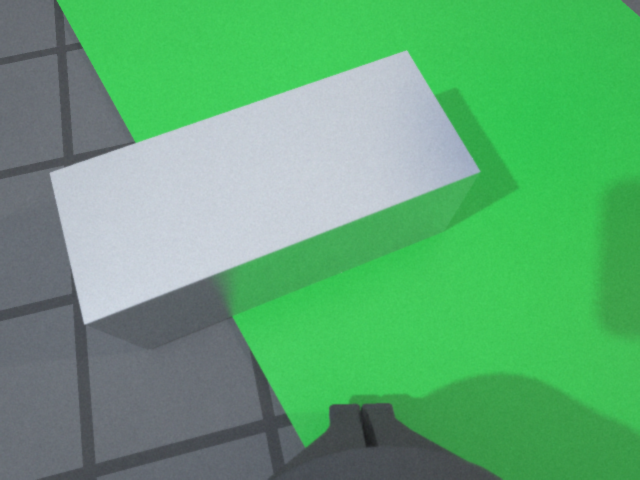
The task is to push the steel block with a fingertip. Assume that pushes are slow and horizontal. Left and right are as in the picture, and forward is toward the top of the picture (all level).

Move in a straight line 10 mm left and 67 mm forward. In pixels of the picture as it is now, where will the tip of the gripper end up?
[327, 224]

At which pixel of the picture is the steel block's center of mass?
[272, 206]

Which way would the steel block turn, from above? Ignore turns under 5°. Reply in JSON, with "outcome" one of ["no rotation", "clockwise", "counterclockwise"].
{"outcome": "counterclockwise"}
